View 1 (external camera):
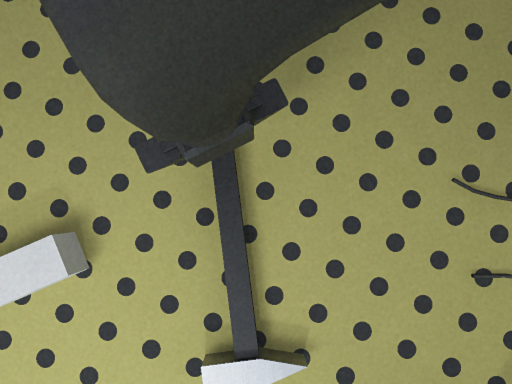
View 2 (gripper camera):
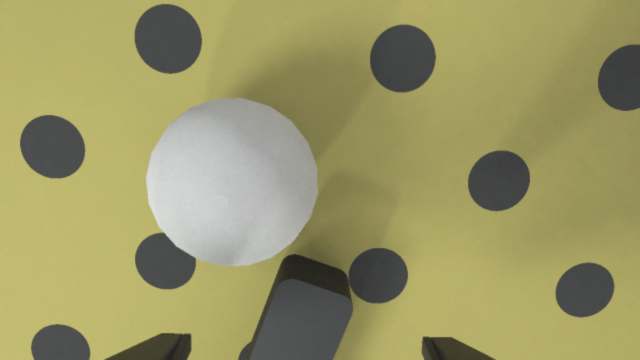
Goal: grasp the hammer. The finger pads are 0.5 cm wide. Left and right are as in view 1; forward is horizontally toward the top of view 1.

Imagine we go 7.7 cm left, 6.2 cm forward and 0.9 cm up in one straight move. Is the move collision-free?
Yes
